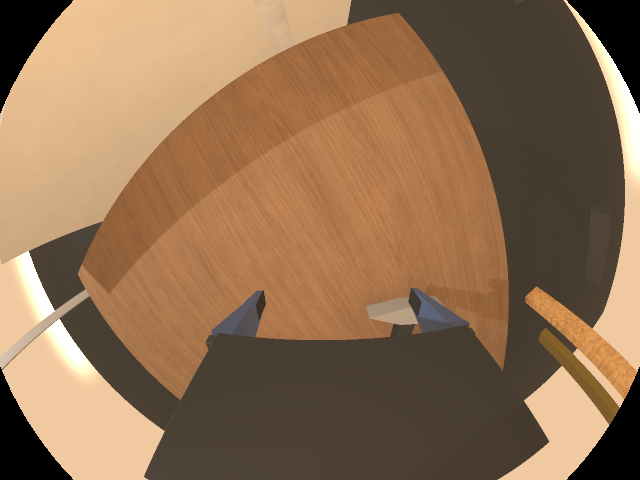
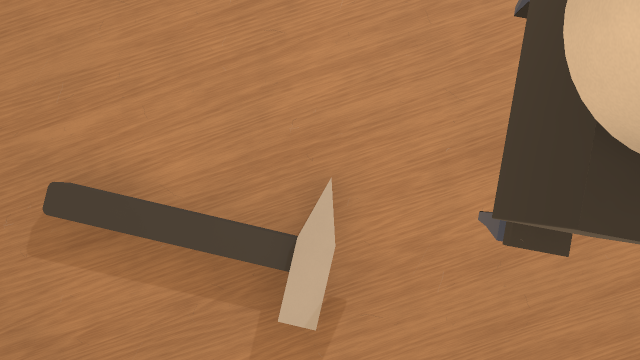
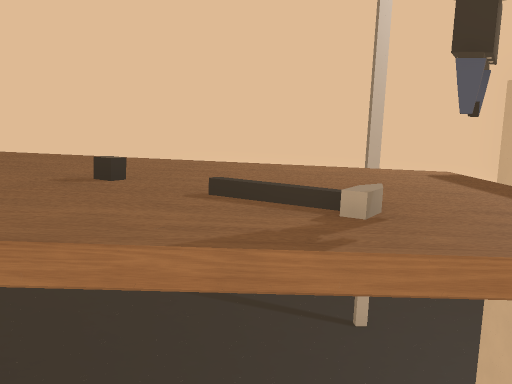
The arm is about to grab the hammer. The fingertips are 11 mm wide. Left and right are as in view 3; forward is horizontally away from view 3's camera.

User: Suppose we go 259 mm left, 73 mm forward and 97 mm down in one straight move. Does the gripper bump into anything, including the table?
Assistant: Yes.
